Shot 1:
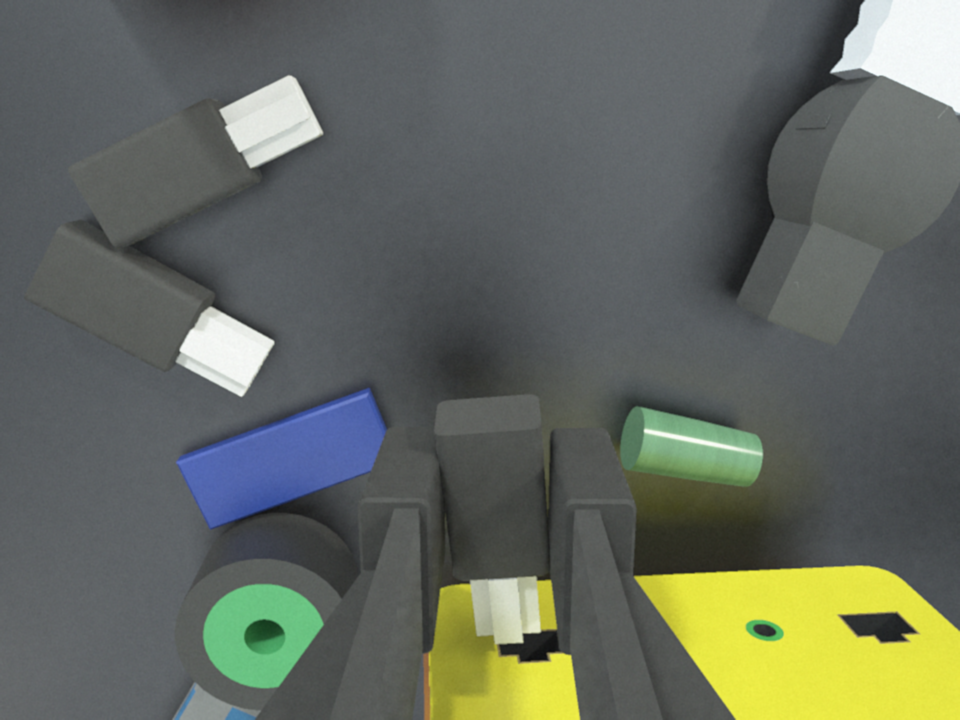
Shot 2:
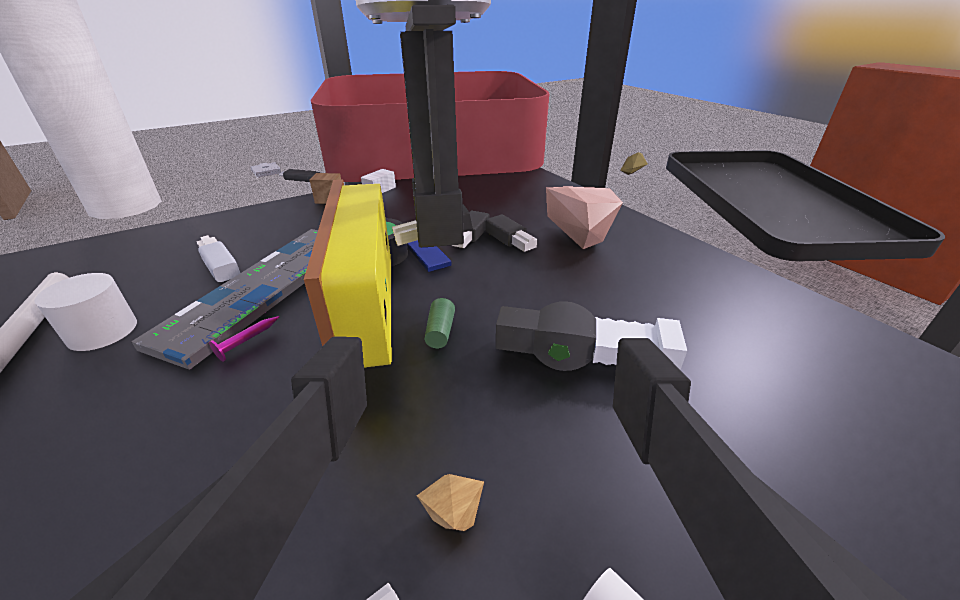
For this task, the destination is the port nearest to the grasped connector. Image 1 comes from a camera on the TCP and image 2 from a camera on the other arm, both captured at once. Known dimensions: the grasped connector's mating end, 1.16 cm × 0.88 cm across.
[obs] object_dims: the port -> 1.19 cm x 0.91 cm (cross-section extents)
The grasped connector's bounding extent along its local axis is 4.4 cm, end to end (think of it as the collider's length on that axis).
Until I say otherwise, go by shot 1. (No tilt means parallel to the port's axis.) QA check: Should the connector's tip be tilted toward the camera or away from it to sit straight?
The tip should be tilted 10° toward the camera.
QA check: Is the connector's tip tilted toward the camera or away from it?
The tip is tilted 10° away from the camera.
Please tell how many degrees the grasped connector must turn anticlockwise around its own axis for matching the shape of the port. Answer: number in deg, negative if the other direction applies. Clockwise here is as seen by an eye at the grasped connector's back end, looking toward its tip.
6
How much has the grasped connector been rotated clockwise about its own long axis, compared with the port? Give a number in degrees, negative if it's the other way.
6
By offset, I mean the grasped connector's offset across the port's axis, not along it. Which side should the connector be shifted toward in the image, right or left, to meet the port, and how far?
Right, 4.1 mm
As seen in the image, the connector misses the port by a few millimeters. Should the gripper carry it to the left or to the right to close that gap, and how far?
To the right, 4.1 mm
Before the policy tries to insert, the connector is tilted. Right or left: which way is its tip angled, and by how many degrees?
Right, 4 degrees
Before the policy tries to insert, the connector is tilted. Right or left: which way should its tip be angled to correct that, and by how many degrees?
Left, 4 degrees
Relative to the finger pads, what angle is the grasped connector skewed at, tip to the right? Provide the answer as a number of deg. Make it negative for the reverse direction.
5
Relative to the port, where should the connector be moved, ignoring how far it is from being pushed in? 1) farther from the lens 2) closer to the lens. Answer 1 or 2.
1
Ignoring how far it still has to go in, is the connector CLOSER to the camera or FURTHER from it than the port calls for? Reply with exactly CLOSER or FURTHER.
CLOSER
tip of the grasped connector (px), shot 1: (508, 621)
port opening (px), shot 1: (530, 642)
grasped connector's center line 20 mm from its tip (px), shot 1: (499, 535)
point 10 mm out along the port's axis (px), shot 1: (530, 595)
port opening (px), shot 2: (386, 241)
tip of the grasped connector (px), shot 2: (394, 237)
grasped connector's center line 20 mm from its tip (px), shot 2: (428, 227)
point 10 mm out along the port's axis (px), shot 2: (404, 239)
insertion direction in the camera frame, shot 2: [-0.99, 0.10, -0.13]
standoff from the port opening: 4.8 mm
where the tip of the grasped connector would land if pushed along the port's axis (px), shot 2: (386, 237)
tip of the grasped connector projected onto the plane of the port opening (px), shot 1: (508, 644)
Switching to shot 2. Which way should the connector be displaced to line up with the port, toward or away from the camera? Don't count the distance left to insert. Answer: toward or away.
toward
